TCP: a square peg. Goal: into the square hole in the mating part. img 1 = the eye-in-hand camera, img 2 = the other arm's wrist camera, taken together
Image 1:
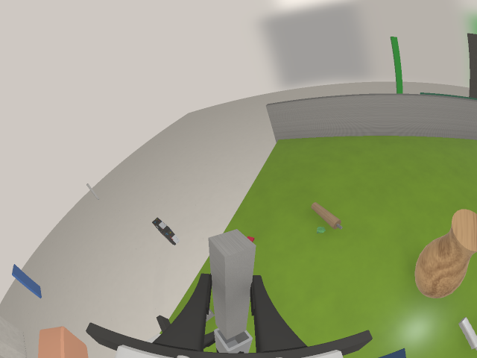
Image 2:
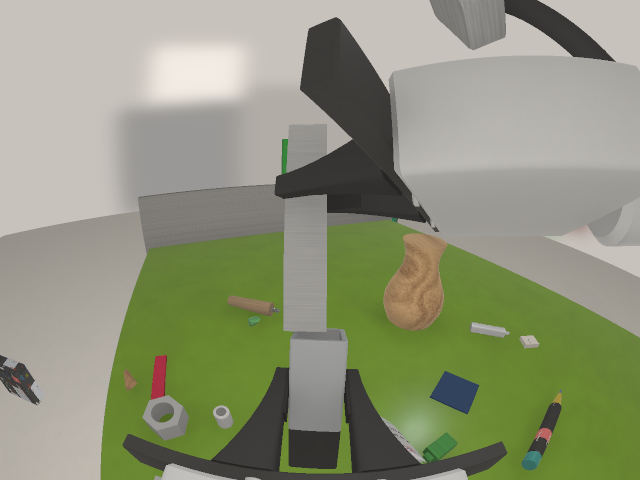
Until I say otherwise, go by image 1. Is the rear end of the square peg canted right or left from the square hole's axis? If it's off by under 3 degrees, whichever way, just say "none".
none
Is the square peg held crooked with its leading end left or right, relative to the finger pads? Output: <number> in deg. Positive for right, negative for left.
1.3
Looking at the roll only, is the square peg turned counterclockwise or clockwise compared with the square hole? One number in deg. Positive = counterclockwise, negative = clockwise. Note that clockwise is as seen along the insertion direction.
0.3
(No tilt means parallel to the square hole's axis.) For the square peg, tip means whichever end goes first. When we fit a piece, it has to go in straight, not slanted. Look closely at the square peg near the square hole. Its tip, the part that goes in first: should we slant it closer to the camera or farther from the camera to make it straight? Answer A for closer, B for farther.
B
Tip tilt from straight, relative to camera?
2.1° toward the camera.
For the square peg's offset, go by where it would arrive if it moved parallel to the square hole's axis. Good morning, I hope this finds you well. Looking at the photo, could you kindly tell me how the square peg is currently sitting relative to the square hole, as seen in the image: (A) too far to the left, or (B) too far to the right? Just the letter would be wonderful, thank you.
A
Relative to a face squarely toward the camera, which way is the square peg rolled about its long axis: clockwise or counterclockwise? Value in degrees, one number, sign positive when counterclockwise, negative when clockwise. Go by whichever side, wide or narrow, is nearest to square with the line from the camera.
31.4
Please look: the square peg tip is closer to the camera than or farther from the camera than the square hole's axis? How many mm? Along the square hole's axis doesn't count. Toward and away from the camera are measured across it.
farther, 5.3 mm
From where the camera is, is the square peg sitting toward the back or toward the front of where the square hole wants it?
back
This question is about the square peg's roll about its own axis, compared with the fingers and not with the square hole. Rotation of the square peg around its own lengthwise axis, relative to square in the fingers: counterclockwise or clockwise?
counterclockwise
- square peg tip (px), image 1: [230, 327]
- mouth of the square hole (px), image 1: [233, 334]
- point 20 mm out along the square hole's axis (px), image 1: [233, 323]
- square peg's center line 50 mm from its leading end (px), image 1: [230, 288]
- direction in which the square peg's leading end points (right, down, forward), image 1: [-0.03, 0.95, 0.31]
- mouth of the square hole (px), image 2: [319, 333]
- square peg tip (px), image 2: [306, 327]
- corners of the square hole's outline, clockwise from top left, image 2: [300, 327], [339, 329], [342, 340], [295, 338]
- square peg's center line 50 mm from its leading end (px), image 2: [307, 205]
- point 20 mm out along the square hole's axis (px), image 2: [321, 285]
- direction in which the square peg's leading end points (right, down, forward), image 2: [-0.01, 0.99, -0.11]
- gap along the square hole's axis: 2.3 mm
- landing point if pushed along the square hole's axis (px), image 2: [306, 332]
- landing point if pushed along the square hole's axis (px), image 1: [230, 328]
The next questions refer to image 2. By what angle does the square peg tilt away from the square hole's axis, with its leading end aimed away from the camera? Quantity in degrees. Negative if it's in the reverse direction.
-0.4
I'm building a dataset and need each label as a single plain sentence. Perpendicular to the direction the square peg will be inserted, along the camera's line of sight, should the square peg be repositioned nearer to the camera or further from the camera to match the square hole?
It should be repositioned nearer to the camera.
